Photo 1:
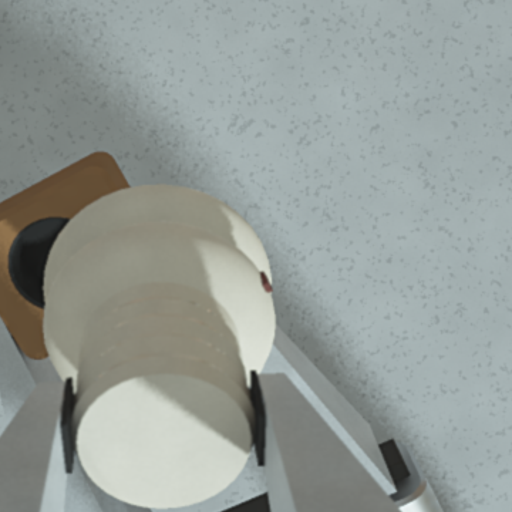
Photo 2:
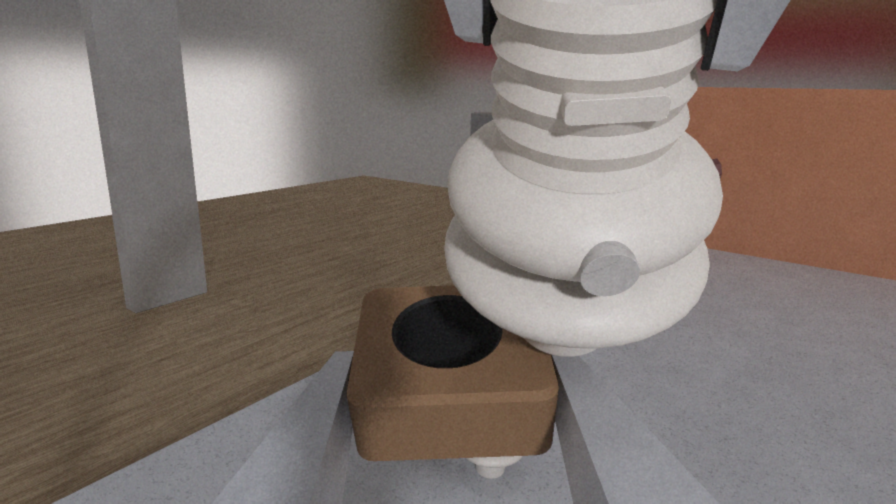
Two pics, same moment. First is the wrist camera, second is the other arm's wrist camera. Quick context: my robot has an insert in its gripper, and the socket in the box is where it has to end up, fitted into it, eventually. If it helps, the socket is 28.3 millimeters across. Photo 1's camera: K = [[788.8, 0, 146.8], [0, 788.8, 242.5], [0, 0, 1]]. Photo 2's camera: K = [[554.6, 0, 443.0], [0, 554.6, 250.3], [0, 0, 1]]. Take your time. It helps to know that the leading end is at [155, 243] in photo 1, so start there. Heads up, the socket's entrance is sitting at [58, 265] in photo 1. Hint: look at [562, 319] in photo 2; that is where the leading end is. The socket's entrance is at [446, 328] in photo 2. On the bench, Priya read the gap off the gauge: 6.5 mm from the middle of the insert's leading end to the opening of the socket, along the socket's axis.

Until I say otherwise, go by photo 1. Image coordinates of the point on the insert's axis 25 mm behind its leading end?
[157, 288]
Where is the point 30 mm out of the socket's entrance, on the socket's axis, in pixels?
[42, 306]
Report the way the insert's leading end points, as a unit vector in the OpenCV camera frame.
[-0.01, -0.46, 0.89]
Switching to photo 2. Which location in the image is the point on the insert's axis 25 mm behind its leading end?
[571, 246]
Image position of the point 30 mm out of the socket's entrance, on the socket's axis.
[442, 234]
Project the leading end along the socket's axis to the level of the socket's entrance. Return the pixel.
[560, 338]
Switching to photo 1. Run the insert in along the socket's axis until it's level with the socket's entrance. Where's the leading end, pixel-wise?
[156, 236]
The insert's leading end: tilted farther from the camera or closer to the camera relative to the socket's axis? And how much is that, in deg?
7° closer
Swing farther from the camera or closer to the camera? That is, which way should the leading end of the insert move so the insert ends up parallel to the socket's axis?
Farther
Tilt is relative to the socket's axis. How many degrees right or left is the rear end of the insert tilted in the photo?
4° right.
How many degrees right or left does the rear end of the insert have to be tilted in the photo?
4° left.
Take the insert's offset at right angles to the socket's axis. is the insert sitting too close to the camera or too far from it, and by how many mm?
too close to the camera, 16.1 mm
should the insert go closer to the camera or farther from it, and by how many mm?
farther from the camera, 16.1 mm
